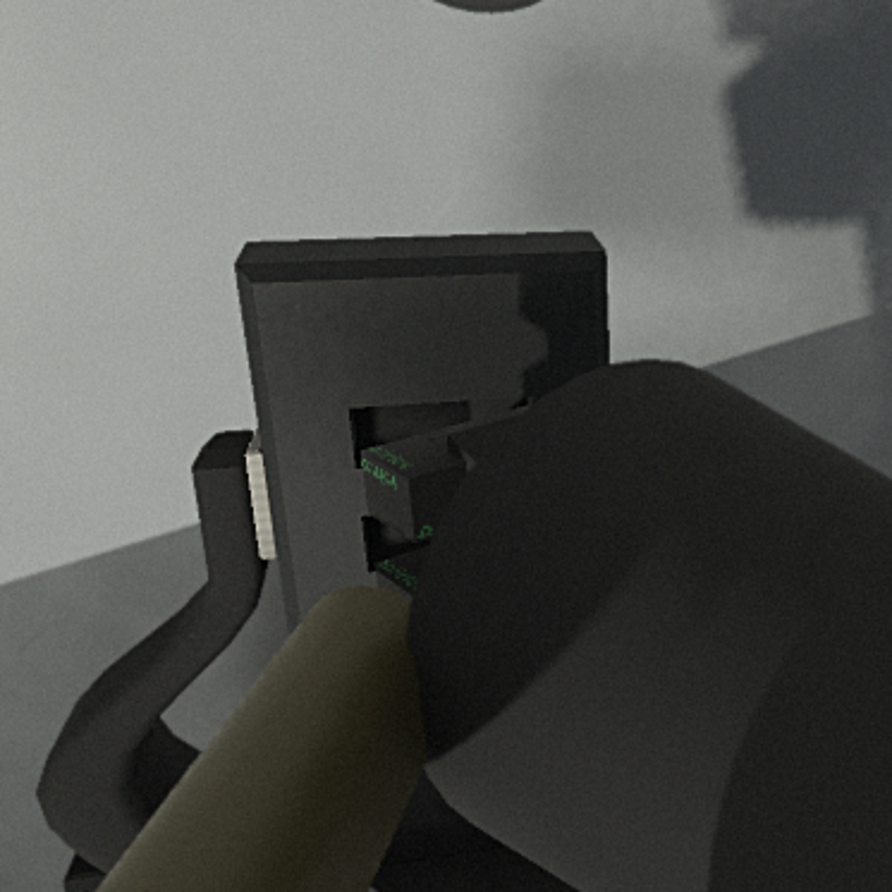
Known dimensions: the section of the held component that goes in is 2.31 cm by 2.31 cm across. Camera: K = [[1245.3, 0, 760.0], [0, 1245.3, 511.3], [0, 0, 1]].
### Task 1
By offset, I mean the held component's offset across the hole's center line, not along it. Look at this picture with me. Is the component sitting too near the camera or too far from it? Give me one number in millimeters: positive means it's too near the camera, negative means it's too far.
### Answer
+3.0 mm

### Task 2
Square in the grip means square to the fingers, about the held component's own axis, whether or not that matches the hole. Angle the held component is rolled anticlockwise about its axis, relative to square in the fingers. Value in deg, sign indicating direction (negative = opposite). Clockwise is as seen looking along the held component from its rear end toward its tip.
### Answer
-2

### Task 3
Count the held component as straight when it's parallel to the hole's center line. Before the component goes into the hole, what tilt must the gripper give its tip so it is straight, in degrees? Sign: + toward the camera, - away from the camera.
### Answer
-3°

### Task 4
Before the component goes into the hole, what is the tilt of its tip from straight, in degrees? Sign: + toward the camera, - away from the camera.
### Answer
+3°

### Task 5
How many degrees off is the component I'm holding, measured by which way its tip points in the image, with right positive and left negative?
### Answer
-29°

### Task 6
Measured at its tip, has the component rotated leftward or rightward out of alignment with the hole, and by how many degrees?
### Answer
Leftward, 29°
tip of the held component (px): [452, 510]
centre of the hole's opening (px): [449, 485]
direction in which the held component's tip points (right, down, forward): [-0.69, -0.32, 0.64]
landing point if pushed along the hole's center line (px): [447, 464]
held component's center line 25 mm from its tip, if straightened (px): [462, 600]
